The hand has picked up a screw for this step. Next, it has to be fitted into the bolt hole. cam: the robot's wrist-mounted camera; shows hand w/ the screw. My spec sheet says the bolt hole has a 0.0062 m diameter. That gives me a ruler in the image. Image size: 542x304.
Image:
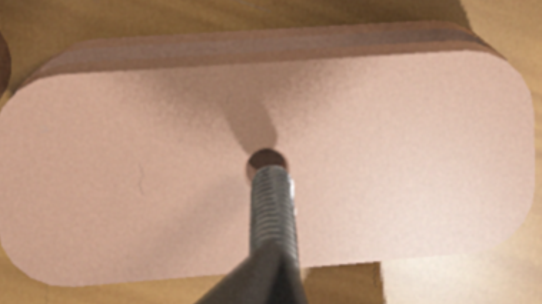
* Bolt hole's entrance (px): (266, 169)
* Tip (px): (271, 183)
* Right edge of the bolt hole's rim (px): (287, 168)
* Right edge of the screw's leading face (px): (292, 182)
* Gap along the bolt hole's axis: 6.6 mm
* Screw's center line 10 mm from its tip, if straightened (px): (272, 219)
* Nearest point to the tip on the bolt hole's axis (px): (266, 189)
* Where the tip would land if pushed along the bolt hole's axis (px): (270, 164)
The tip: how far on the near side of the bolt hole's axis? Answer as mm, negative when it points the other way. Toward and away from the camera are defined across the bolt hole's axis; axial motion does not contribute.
0.8
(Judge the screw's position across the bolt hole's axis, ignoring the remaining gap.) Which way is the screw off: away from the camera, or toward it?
toward
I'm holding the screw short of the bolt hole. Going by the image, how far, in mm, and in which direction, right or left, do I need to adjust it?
0.7 mm, left
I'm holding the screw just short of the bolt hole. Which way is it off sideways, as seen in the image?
Right.
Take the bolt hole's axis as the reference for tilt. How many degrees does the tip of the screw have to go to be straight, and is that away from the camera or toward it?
4°, away from the camera
